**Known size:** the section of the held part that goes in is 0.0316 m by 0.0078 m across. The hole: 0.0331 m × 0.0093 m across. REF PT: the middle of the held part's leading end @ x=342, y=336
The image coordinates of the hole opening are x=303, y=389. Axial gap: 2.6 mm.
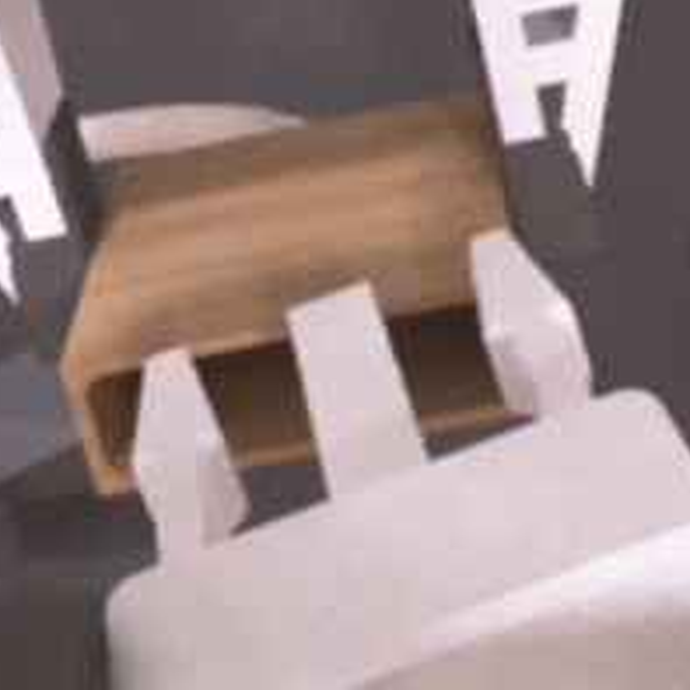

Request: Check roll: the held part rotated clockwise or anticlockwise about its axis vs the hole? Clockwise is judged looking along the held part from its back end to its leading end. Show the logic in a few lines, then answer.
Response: Across its leading end, its midline runs from x=160, y=404 to x=520, y=270
Matched to the hole, that would run from x=156, y=391 to x=523, y=284
So it's rolled about 5° anticlockwise
Answer: anticlockwise

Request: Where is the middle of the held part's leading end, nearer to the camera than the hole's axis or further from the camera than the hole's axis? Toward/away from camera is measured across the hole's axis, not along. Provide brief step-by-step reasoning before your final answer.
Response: Leading end at x=342, y=336, hole at x=303, y=389
Gap along the axis ≈ 2.6 mm
Pushed straight in, it lands at x=342, y=318
Its miss has a component of 72.6 px nearer to the camera
Scale that way ≈ 11.4 px/mm
Offset = 72.6 / 11.4 = 6.4 mm
Answer: nearer

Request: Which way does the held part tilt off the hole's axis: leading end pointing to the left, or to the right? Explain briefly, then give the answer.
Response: Leading end at x=342, y=336
30 mm back along its center line: x=415, y=593
If it were straight, that would be at x=334, y=622
The difference has a component of 79.2 px to the right
At about 17.1 px/mm, that's 79.2 / 17.1 = 4.6 mm
Its back end leans asin(4.6 / 30) = 9° that way, so its leading end points to the left
Answer: left

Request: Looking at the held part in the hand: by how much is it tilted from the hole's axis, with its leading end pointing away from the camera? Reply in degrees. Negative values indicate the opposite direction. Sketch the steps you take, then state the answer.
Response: Leading end at x=342, y=336
30 mm back along its center line: x=415, y=593
If it were straight, that would be at x=334, y=622
The difference has a component of 26.1 px nearer to the camera
At about 14.24 px/mm, that's 26.1 / 14.24 = 1.8 mm
Its back end leans asin(1.8 / 30) = 3° that way, so its leading end points further from the camera
Answer: 3

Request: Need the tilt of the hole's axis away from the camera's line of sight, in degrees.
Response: 34
